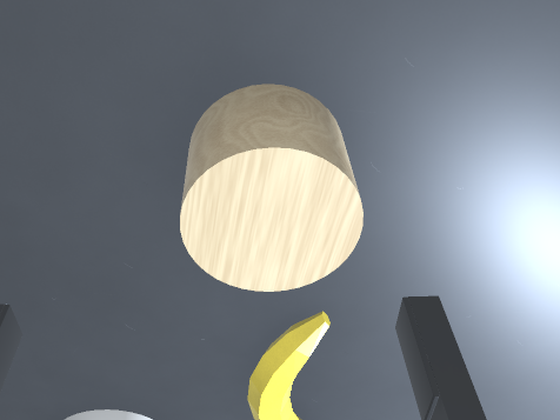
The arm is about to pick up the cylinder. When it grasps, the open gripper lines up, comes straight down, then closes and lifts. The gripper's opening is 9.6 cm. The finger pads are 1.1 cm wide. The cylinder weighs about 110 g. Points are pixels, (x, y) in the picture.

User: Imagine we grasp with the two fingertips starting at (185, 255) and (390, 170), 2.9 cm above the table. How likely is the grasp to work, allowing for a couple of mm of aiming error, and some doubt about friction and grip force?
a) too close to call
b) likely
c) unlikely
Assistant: b
